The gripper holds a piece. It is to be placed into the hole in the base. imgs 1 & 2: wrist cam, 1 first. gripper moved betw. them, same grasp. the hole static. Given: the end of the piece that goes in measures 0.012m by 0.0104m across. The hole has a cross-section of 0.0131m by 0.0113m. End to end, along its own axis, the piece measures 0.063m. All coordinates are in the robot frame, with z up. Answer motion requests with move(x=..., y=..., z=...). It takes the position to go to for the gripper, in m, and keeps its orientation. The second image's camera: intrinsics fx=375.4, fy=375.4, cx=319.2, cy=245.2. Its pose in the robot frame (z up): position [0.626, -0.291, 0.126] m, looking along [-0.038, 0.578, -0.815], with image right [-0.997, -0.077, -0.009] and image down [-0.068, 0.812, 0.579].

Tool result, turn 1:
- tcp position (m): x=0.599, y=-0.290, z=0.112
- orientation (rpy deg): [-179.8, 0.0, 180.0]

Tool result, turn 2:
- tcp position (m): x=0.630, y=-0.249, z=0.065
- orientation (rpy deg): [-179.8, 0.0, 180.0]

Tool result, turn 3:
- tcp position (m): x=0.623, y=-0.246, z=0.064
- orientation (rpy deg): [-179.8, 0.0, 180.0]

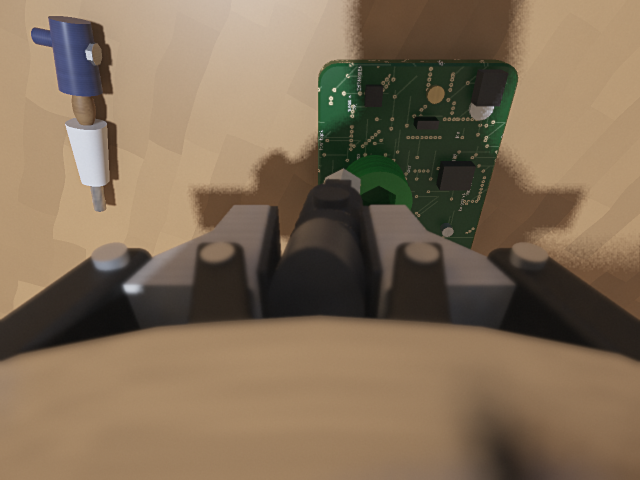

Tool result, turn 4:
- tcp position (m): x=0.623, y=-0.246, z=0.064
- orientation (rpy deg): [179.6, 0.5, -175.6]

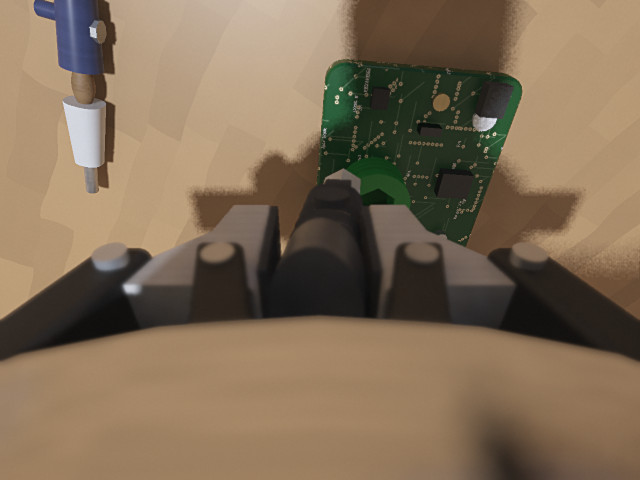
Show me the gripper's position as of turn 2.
x=0.630, y=-0.249, z=0.065
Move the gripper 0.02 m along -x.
move(x=0.603, y=-0.246, z=0.064)
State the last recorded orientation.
[179.6, 0.5, -175.6]
